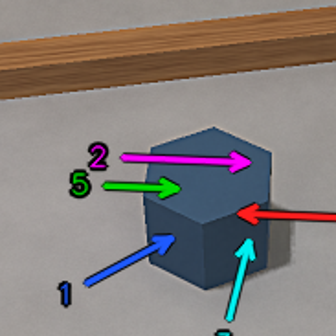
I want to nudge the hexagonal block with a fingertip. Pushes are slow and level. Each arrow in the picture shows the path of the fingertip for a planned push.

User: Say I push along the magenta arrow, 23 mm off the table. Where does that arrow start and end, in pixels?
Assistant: From [123, 157] to [247, 162]

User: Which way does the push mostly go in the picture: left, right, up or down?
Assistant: right

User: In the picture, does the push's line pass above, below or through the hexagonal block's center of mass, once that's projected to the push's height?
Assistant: Above it

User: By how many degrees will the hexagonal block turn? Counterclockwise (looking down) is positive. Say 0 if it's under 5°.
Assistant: -25
